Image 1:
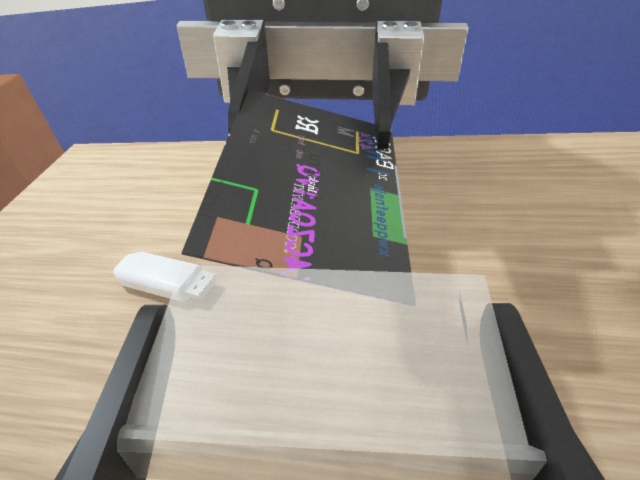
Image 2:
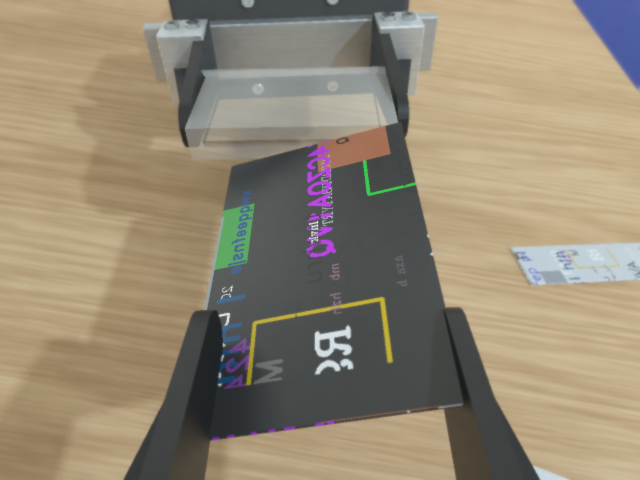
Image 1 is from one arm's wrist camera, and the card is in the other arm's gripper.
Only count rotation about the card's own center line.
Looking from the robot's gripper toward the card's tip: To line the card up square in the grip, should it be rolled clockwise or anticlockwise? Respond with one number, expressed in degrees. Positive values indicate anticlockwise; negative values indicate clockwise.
-16
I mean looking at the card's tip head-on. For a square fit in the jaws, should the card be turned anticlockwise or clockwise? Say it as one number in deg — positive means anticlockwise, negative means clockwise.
16
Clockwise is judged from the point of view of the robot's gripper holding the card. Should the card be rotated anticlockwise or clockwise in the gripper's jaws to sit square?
clockwise
